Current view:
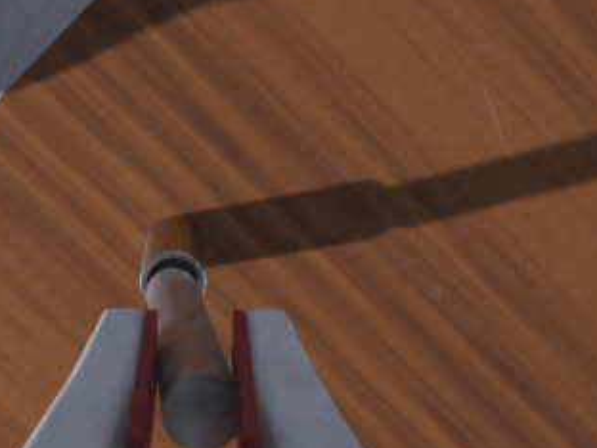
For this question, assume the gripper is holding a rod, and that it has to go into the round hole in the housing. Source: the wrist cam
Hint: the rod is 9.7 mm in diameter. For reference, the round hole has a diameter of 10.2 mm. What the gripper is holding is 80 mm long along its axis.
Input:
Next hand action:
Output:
Tilt the rod's back end 3° to the left and 8° away from the viewer, pivoting on its tip. Move the rod 0.7 mm toward the viewer. Then push it straight in.
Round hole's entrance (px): [172, 283]
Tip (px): [172, 293]
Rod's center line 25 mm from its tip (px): [179, 320]
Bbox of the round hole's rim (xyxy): [146, 257, 199, 308]
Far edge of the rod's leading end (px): [170, 318]
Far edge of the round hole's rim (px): [170, 308]
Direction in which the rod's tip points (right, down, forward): [-0.09, -0.11, 0.99]
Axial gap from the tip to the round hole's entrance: 4.2 mm
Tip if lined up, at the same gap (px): [172, 290]
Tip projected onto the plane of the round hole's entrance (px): [172, 286]
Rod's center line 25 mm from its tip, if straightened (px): [168, 339]
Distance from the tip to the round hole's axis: 0.7 mm
